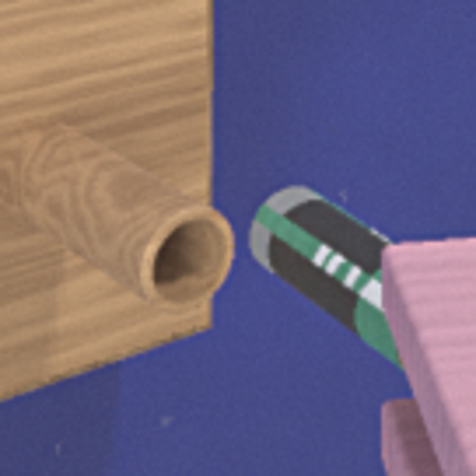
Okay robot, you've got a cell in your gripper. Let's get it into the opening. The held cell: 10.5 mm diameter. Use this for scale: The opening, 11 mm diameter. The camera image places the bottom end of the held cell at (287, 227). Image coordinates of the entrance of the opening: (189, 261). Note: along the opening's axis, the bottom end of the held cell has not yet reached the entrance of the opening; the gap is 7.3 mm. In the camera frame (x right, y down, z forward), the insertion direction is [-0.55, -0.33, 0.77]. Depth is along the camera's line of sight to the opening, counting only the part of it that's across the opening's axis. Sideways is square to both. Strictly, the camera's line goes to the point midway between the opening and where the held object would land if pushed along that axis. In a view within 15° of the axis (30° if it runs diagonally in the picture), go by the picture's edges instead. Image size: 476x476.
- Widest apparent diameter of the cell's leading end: 86 px
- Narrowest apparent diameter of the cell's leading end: 67 px
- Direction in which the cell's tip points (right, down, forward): [-0.43, -0.34, 0.83]
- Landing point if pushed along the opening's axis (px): (249, 206)
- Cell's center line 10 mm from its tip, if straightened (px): (342, 258)

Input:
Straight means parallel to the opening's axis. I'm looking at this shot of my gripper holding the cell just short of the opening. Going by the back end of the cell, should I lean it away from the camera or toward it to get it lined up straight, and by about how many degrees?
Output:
Away from the camera, 6°

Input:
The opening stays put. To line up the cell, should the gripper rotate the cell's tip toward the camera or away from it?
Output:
Rotate the tip 6° toward the camera.

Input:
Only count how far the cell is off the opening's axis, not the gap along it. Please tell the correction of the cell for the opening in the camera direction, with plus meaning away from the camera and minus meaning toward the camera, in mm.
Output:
-3.8 mm

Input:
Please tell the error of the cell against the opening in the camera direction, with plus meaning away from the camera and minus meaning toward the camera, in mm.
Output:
+3.8 mm
